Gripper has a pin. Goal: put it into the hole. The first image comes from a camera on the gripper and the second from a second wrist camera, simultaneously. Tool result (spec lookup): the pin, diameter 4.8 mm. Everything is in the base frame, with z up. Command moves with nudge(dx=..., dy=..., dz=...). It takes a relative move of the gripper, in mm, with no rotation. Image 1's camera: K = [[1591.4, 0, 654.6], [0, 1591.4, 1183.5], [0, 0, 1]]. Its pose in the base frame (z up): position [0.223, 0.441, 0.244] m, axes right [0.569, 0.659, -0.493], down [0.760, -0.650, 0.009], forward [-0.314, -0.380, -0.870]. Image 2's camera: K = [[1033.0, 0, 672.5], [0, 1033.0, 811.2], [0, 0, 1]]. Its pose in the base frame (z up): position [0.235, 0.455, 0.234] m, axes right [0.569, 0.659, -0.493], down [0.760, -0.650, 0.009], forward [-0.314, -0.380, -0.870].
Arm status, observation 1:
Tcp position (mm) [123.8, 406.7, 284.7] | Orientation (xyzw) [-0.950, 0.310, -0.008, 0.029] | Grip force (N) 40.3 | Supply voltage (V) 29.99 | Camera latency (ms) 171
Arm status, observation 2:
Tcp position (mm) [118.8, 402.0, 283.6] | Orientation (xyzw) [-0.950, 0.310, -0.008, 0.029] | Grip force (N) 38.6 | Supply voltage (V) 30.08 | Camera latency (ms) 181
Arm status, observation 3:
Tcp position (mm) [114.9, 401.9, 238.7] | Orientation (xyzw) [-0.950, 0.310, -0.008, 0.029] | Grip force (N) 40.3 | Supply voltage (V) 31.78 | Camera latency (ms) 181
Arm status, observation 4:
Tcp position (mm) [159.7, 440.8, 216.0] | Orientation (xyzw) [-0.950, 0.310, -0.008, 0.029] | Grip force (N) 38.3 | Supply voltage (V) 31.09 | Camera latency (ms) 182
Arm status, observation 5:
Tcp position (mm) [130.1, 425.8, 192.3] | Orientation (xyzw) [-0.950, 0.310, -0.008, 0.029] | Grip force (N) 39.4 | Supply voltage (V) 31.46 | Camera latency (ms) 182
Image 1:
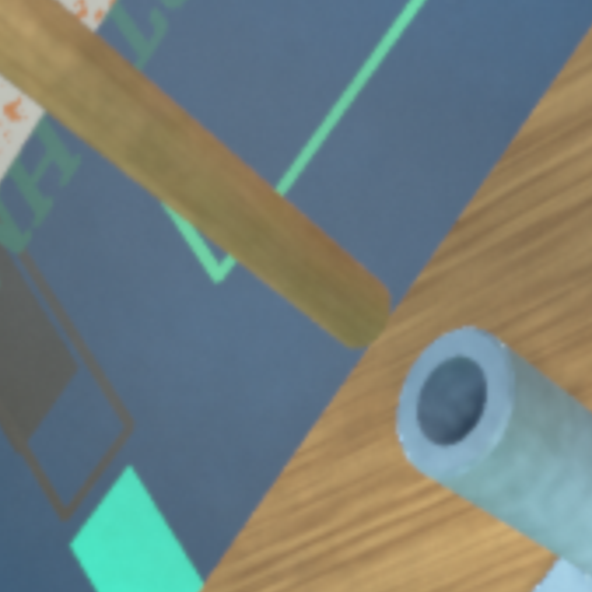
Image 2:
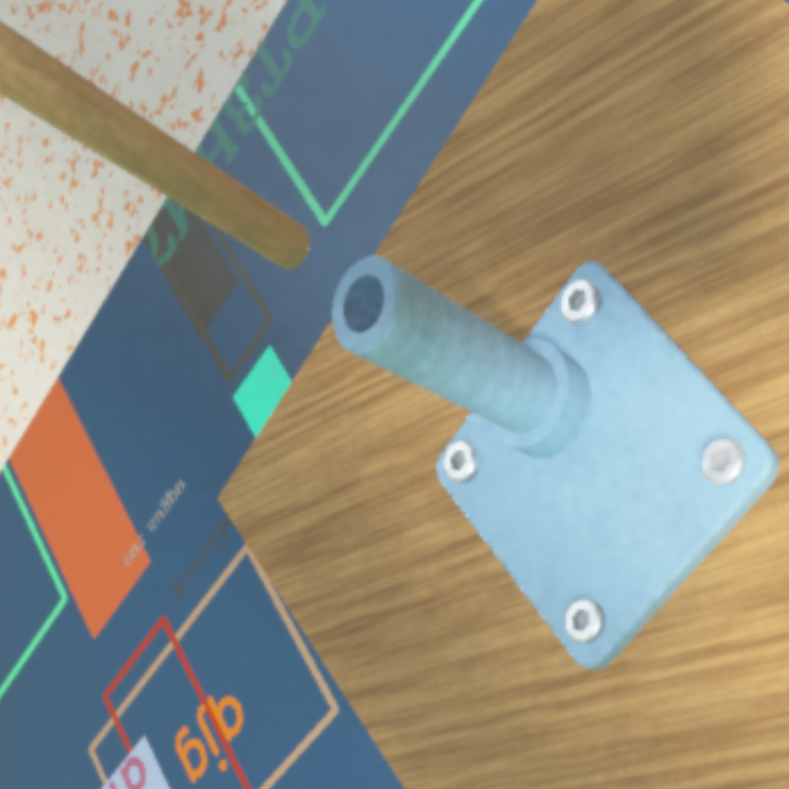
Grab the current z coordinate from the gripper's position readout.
192.3 mm
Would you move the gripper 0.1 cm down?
nudge(dx=0.0, dy=0.0, dz=-1.0)
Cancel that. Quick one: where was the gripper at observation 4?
[159.7, 440.8, 216.0]
